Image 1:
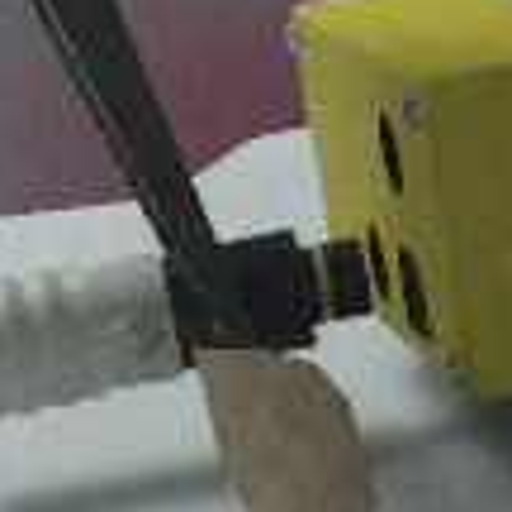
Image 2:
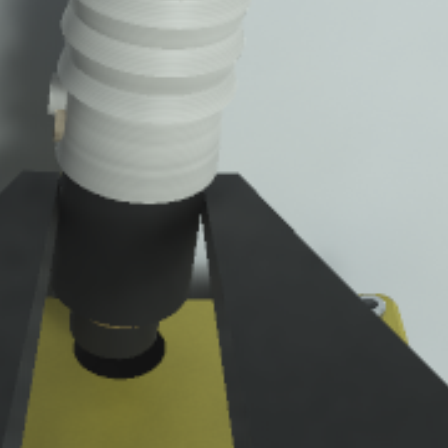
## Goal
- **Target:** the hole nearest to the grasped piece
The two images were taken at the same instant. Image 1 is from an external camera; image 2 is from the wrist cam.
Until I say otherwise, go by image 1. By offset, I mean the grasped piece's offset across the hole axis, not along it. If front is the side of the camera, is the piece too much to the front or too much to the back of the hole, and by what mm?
Too much to the front, 0.8 mm.
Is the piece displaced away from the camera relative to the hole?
No
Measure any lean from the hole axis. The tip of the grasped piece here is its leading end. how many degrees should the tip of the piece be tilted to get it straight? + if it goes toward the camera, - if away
-5.6°
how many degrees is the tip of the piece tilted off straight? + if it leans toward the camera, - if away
+5.6°
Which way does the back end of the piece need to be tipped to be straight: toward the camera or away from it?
The back end needs to be tipped toward the camera.
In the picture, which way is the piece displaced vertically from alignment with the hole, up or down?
Down
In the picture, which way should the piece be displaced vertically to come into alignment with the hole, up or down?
Up
